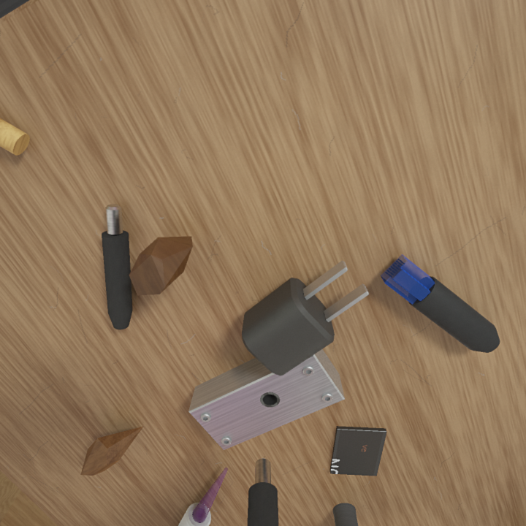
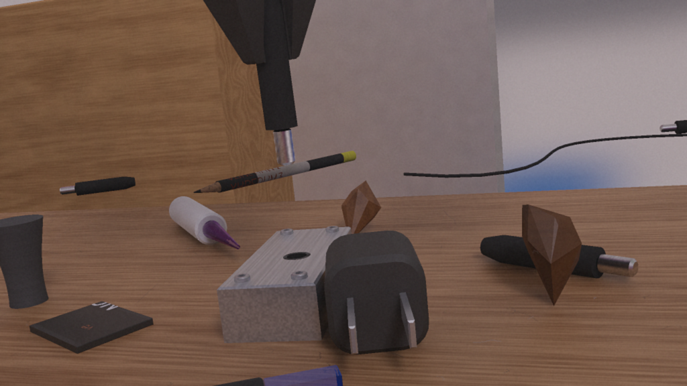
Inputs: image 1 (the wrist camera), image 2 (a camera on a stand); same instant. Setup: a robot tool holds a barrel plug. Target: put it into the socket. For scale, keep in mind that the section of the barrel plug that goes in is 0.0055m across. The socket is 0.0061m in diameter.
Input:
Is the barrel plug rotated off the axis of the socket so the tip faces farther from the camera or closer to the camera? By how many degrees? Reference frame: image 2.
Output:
farther, 1°
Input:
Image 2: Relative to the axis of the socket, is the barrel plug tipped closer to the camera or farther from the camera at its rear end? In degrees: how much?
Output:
closer, 1°
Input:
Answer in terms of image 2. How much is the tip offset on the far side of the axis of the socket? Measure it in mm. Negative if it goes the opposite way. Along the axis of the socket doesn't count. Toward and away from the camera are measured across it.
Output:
3
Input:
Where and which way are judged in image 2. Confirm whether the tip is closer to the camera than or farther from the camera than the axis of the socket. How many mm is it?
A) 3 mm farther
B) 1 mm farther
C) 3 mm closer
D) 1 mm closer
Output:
A
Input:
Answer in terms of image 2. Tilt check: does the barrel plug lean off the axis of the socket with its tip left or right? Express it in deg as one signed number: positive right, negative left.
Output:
1
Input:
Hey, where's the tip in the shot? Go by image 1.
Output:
(262, 461)
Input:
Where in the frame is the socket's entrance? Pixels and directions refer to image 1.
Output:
(270, 399)
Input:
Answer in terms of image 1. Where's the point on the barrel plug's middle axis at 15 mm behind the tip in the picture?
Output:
(262, 504)
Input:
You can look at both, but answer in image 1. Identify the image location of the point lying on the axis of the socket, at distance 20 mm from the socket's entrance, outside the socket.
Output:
(269, 439)
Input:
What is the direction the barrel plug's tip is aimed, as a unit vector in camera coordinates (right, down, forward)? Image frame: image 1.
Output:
[0.00, -0.41, 0.91]
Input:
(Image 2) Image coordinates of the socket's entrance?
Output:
(296, 255)
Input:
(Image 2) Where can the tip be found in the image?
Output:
(286, 164)
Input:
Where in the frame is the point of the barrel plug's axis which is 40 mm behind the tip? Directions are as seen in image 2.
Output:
(267, 27)
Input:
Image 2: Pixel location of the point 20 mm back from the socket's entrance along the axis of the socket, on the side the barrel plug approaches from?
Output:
(289, 191)
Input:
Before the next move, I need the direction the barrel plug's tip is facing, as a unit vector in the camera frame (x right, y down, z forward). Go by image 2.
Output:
[0.12, 0.97, 0.20]
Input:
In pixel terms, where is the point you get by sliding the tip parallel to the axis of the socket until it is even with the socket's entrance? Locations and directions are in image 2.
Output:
(297, 253)
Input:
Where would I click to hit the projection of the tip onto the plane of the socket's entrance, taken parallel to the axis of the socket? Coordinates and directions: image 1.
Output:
(264, 403)
